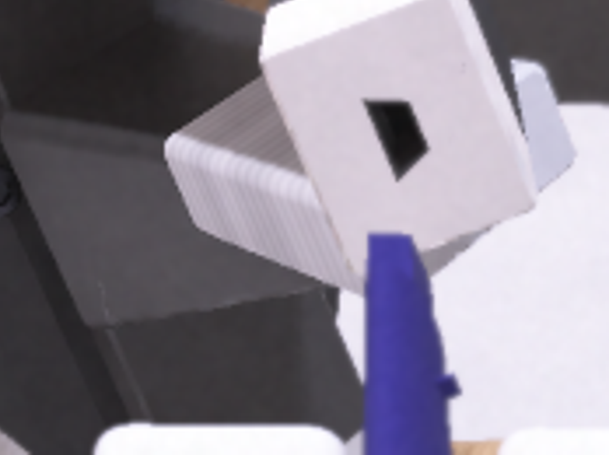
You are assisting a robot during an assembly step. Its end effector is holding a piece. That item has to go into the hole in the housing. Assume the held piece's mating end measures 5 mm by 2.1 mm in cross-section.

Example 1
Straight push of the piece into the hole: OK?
Yes. It's lined up and straight, so push it straight in.
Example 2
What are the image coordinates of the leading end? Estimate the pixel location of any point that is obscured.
(403, 264)
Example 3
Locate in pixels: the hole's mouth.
(399, 133)
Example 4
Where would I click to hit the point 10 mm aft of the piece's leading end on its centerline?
(406, 372)
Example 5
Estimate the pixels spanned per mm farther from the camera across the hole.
15.4
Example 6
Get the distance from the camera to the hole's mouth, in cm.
11.5 cm
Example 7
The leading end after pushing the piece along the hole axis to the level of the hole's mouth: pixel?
(398, 133)
